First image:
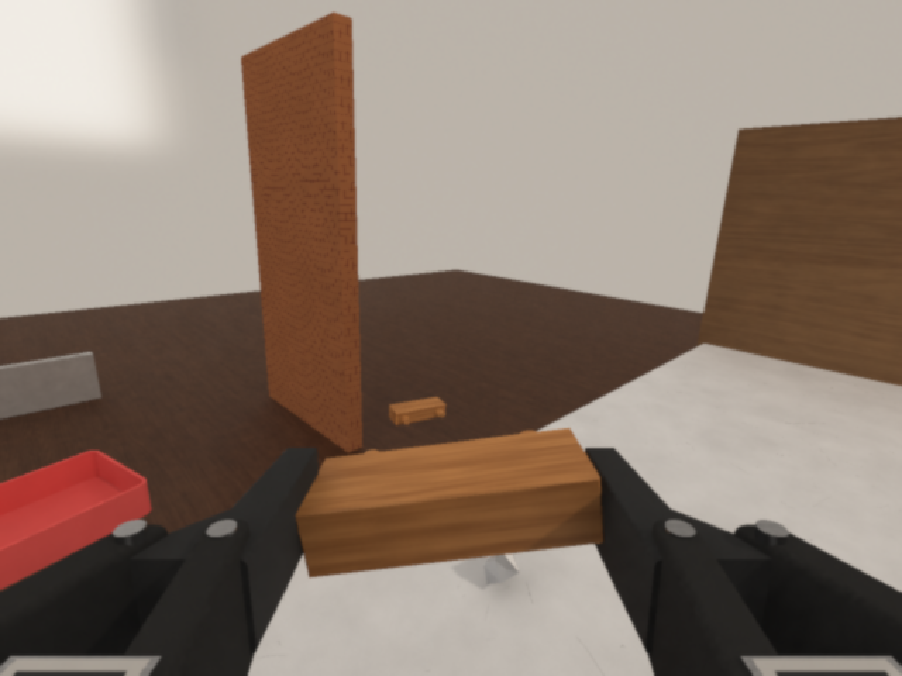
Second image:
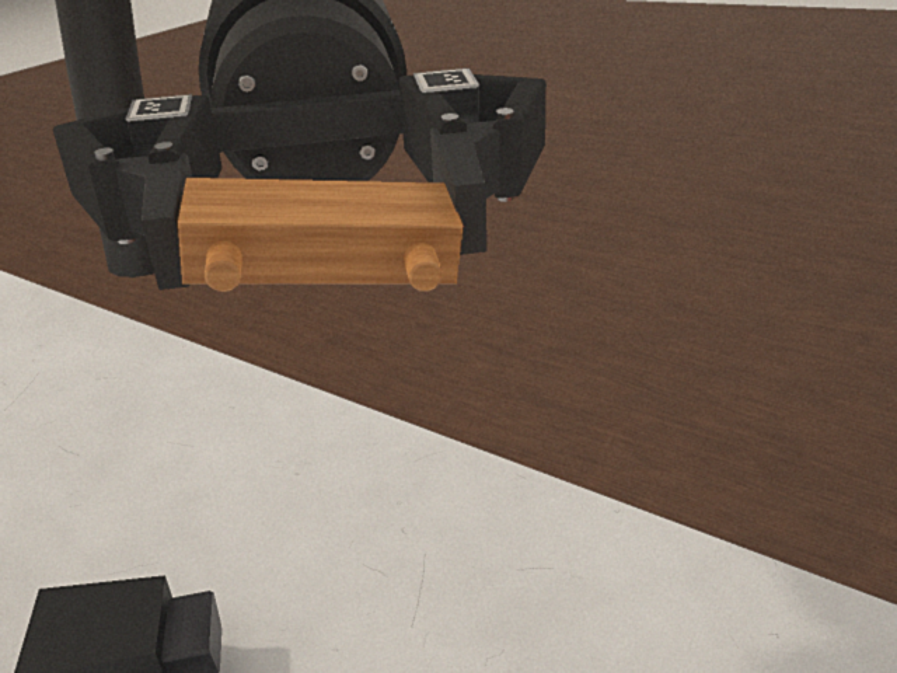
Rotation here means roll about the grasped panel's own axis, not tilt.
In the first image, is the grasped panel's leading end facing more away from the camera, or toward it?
away

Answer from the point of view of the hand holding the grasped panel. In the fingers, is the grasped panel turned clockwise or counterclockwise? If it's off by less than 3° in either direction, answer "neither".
counterclockwise

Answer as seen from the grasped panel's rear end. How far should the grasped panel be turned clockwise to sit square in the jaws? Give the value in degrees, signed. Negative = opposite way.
+8
